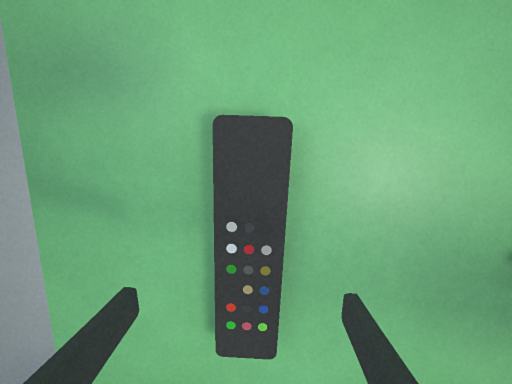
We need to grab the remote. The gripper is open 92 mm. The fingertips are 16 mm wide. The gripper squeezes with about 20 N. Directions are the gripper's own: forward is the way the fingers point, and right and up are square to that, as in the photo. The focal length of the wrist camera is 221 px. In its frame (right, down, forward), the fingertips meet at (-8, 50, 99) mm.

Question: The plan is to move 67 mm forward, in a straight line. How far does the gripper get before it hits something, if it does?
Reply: All the way
